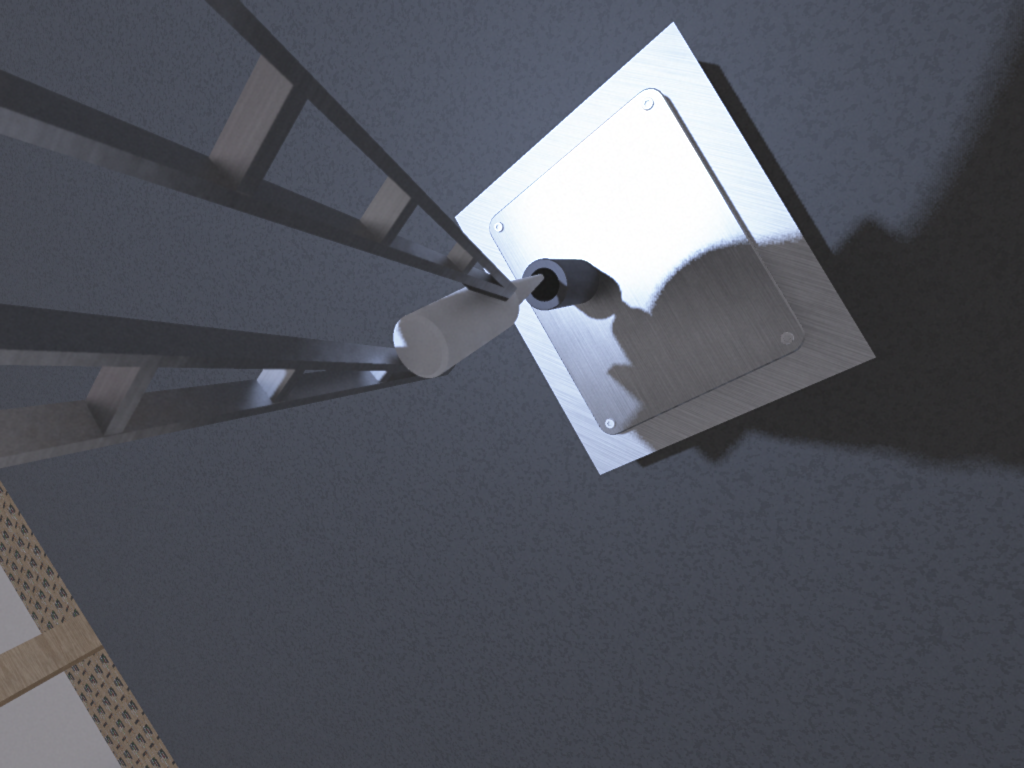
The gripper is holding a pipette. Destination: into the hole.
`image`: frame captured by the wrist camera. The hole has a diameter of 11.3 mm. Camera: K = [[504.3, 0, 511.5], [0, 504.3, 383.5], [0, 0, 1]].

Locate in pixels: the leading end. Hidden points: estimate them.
x=540, y=277
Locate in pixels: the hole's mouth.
x=543, y=284
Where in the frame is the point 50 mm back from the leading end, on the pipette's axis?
x=454, y=327
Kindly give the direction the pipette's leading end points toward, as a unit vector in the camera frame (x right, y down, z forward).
[0.46, -0.41, 0.79]
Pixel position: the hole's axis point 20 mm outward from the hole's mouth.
x=516, y=287
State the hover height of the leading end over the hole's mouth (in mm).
7 mm
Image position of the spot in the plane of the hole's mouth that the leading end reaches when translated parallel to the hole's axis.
x=550, y=276
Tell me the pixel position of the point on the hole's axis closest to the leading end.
x=534, y=285
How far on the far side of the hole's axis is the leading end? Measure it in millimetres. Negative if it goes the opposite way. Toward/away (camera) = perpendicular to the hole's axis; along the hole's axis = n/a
-2
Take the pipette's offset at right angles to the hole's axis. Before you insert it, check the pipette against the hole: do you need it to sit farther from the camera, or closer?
Farther
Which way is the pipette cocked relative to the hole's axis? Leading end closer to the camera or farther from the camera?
Closer
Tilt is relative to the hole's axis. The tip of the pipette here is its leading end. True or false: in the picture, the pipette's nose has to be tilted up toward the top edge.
False
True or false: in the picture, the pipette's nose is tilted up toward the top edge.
True
